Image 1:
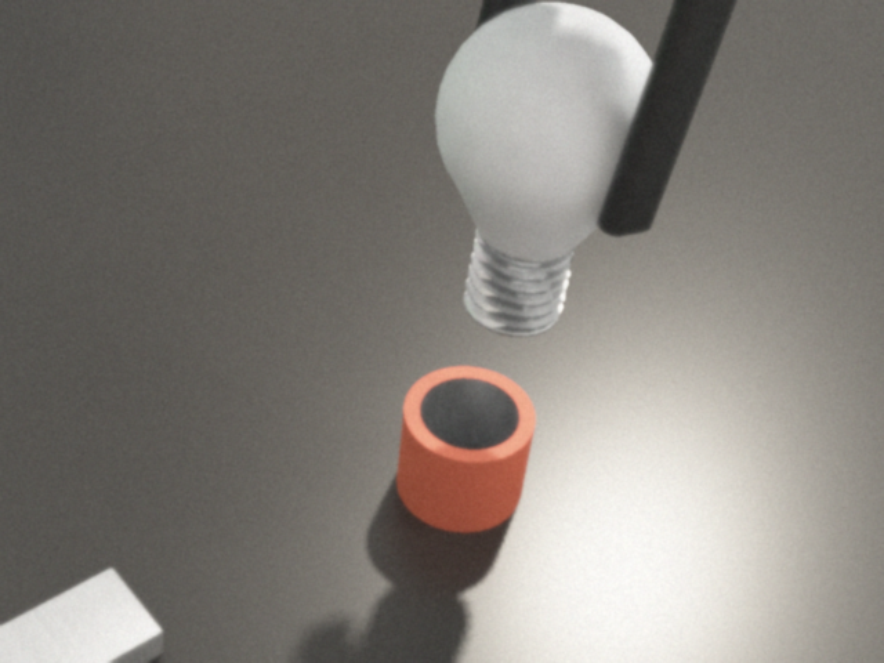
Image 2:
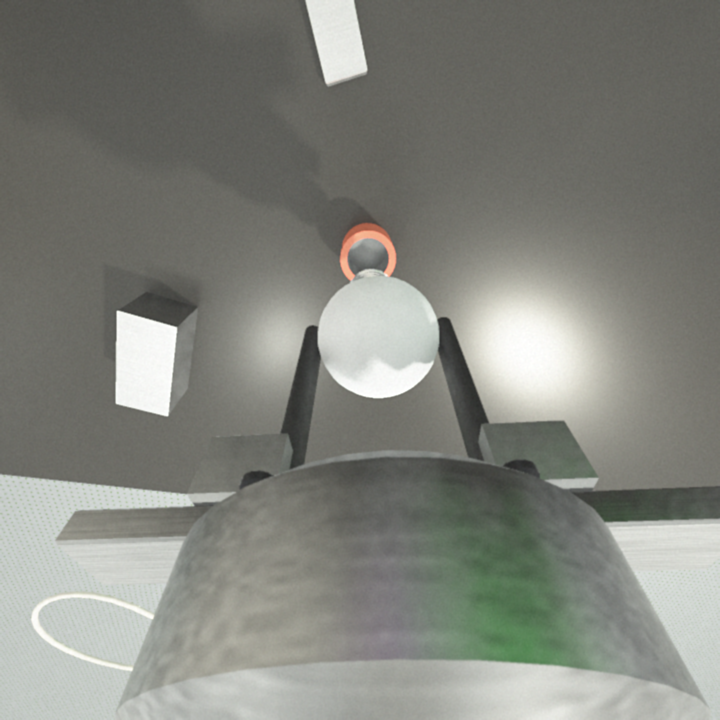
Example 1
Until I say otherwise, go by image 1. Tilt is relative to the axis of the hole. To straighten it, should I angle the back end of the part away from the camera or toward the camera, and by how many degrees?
Toward the camera, 3 degrees
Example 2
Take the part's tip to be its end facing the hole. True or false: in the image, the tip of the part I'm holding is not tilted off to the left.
False
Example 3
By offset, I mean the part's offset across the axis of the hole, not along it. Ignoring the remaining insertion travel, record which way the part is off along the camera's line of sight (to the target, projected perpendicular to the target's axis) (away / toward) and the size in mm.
Away, 3.1 mm
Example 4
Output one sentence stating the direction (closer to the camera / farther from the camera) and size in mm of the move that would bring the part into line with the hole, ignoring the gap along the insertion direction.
Move it 3.1 mm closer to the camera.
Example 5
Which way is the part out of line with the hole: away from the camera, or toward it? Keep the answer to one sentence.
It is out of line away from the camera.
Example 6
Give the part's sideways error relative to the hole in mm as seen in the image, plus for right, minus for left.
+4.4 mm
